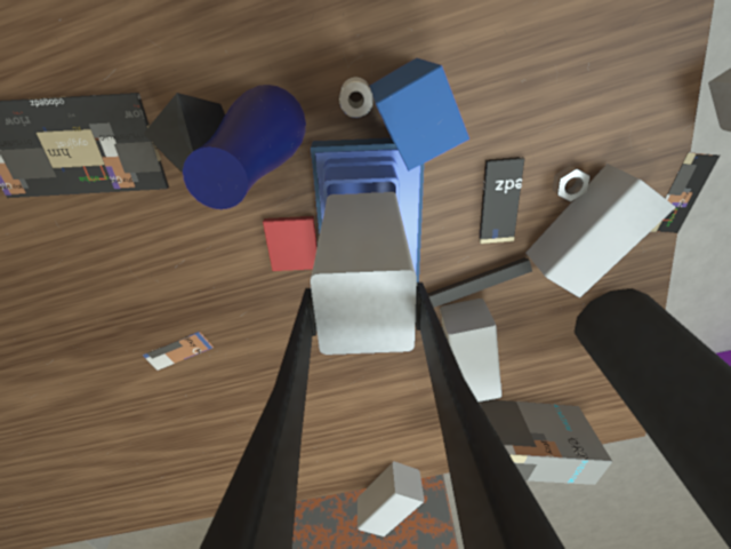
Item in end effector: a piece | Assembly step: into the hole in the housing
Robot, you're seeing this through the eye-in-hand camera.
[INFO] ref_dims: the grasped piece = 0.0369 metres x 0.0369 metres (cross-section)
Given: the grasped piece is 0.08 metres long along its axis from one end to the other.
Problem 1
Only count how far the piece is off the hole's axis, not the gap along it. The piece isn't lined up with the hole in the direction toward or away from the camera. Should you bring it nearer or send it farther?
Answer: Nearer
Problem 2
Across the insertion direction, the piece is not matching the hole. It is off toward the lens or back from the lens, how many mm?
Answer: Back from the lens, 1.8 mm.
